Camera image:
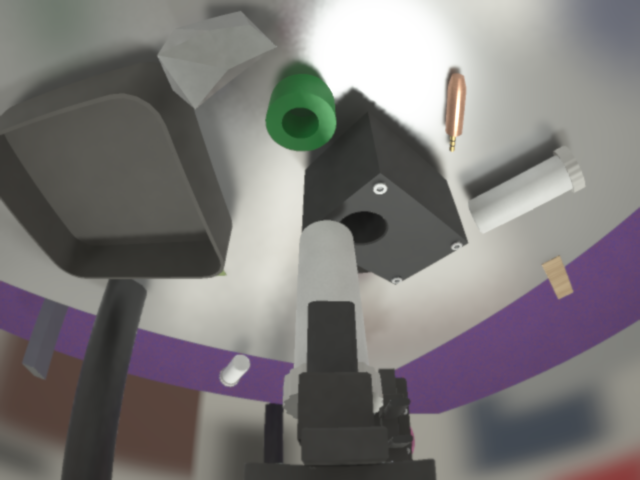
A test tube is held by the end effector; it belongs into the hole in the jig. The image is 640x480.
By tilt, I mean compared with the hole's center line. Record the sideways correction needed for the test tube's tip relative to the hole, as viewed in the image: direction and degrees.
Right, 2°

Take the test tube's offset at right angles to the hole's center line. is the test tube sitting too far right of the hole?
no

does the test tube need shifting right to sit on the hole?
yes

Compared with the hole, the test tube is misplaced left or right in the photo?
Left

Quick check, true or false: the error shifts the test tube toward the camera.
True

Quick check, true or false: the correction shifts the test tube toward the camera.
False

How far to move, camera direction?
11 mm away from the camera.

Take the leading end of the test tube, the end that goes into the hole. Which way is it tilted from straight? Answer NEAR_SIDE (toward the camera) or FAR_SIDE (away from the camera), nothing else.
FAR_SIDE

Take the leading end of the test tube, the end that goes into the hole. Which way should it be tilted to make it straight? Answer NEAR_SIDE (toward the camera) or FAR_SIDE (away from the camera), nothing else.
NEAR_SIDE
